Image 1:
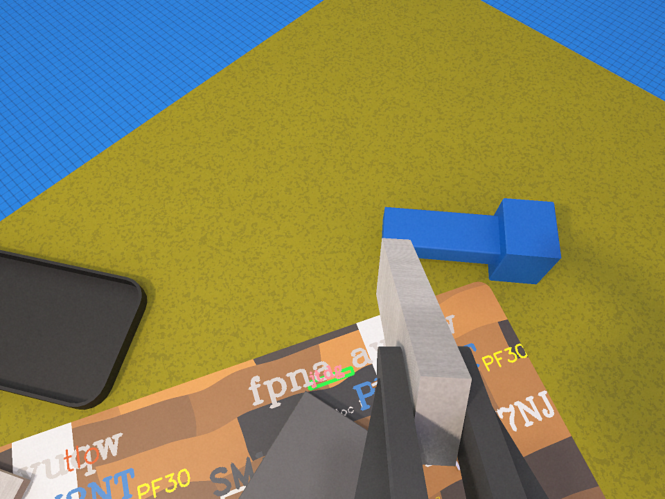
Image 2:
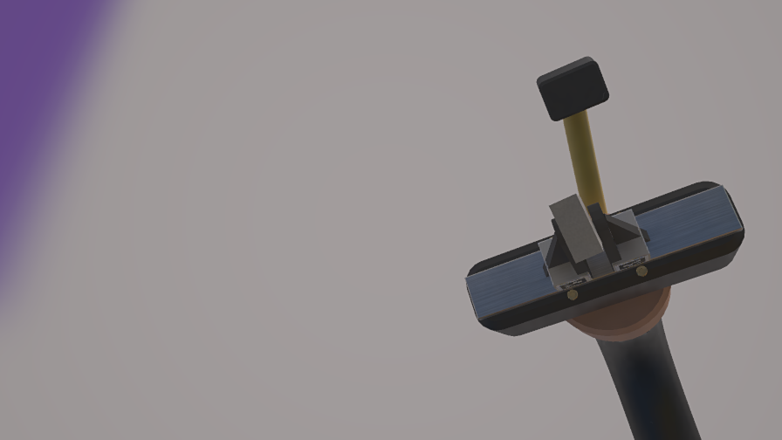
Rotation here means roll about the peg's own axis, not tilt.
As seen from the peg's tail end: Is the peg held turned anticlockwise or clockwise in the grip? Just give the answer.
clockwise
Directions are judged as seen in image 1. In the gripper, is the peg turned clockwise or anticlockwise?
clockwise
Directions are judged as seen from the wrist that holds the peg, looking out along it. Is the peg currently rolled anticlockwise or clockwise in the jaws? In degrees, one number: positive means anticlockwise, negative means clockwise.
-4
